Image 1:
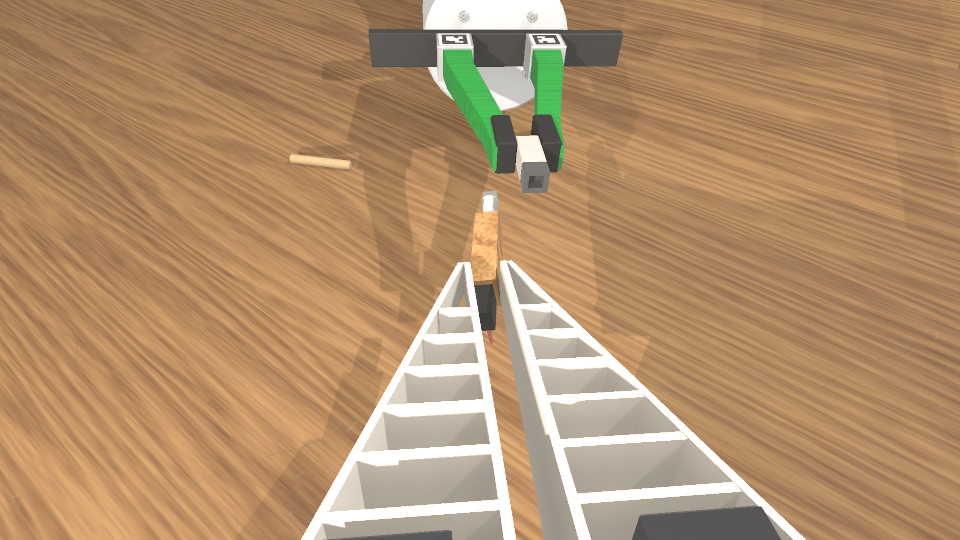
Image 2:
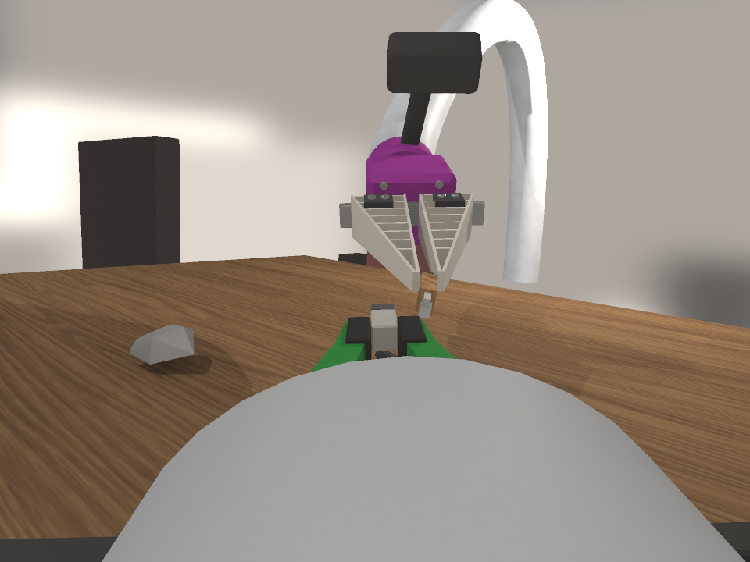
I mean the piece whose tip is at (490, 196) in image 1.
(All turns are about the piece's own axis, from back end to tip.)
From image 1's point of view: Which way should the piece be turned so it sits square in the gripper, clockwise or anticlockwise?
Clockwise

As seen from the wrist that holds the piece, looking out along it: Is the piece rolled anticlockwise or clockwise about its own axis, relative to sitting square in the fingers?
Anticlockwise

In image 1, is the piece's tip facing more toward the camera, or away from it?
Away

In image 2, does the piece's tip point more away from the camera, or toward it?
Toward
